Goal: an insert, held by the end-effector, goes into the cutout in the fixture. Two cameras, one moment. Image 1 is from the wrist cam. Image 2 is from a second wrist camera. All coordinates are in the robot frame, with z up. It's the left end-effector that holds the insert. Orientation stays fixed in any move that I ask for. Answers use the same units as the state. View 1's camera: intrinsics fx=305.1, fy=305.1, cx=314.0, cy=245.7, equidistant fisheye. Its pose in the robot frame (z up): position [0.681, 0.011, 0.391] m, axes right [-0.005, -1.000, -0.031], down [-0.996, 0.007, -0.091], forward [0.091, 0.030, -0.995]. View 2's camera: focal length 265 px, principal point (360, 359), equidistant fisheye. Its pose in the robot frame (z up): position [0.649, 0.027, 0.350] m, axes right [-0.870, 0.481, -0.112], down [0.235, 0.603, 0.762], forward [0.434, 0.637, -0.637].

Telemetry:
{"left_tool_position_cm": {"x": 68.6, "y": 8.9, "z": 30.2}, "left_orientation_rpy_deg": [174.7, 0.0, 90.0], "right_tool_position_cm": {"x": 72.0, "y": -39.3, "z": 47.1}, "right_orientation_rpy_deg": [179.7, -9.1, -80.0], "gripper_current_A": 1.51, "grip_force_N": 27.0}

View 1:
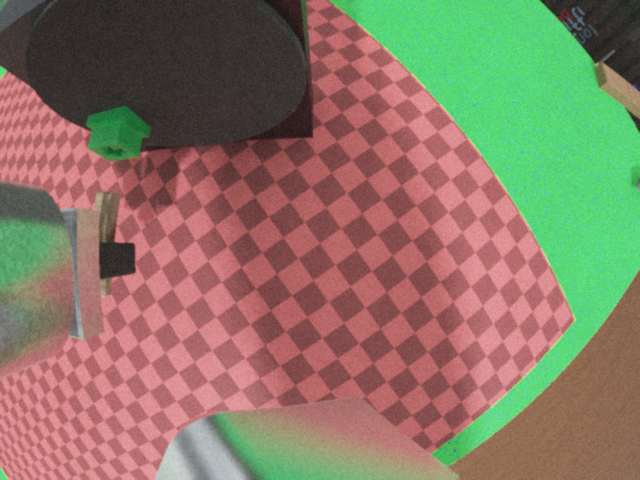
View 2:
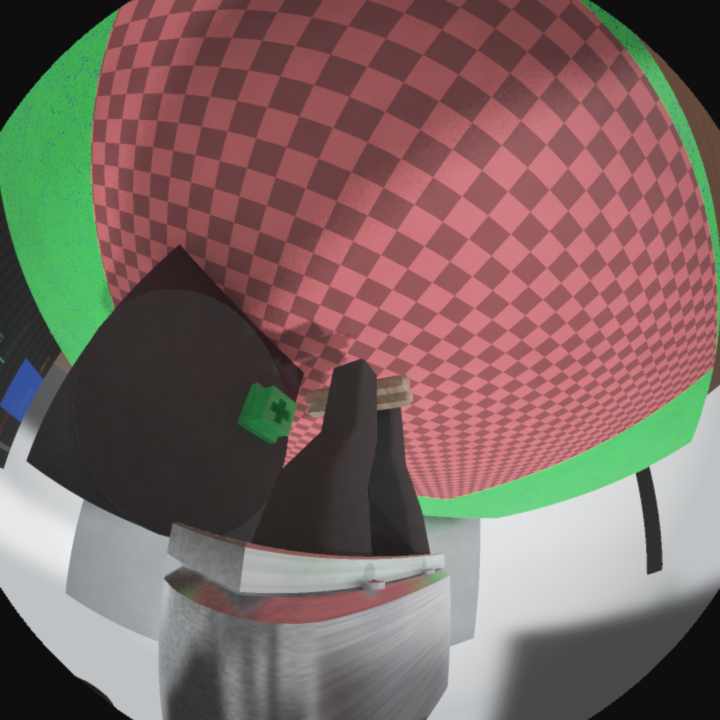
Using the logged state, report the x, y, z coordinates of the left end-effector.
{"x": 68.6, "y": 8.9, "z": 30.2}
